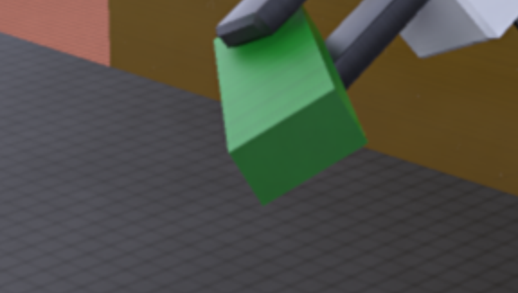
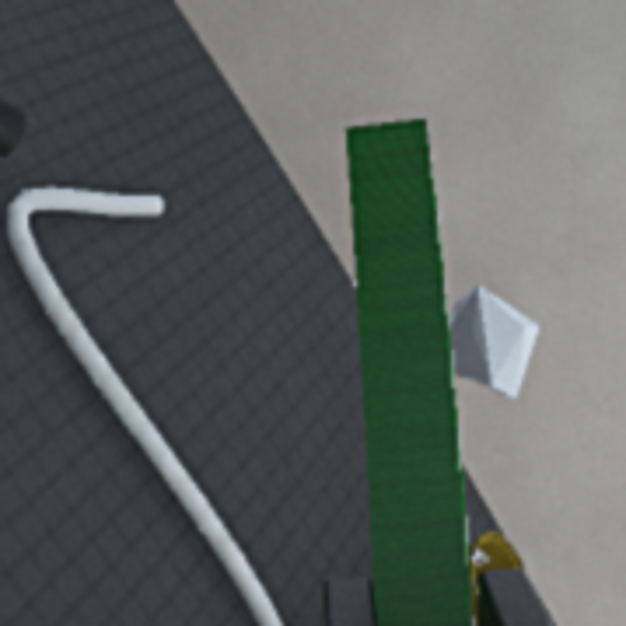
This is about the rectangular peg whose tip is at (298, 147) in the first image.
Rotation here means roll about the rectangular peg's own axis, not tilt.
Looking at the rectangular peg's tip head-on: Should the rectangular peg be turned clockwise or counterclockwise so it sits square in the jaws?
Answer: Counterclockwise
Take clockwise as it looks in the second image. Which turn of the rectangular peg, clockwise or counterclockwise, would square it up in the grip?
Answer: Clockwise
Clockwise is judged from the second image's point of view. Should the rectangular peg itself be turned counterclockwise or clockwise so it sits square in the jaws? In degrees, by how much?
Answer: Clockwise, 9°
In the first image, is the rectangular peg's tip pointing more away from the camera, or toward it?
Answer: Toward
